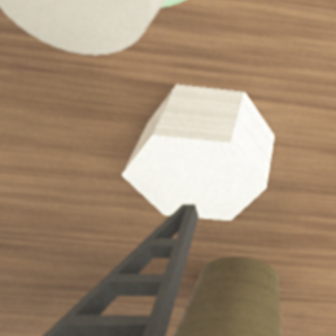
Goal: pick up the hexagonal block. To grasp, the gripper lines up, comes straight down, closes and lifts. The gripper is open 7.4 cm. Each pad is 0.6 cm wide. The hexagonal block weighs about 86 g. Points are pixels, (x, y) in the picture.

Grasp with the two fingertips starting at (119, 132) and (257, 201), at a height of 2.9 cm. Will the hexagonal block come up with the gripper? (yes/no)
yes
